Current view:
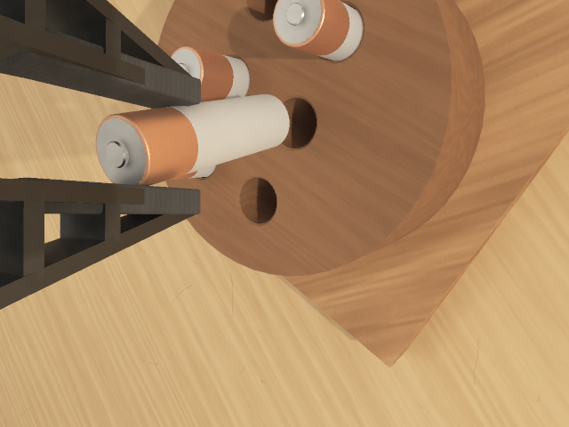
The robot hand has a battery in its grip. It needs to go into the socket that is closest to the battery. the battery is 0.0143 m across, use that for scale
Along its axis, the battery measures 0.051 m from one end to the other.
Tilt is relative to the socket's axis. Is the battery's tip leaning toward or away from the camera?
It's leaning away from the camera.
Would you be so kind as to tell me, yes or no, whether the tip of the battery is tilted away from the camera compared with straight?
Yes
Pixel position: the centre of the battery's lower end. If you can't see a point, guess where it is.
[267, 121]
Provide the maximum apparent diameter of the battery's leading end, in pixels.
54 px
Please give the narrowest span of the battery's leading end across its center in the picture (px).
44 px
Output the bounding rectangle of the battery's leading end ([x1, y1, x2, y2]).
[245, 94, 290, 147]
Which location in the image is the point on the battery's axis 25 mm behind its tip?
[207, 134]
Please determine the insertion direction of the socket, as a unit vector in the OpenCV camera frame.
[0.55, -0.12, 0.83]
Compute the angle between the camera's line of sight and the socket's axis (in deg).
32°
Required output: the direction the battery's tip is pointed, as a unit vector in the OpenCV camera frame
[0.51, -0.28, 0.81]
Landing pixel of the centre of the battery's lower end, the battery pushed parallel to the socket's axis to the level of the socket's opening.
[293, 123]
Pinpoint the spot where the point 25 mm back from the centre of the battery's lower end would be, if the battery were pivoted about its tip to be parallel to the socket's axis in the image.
[203, 116]
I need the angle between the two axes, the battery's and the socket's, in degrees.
10°
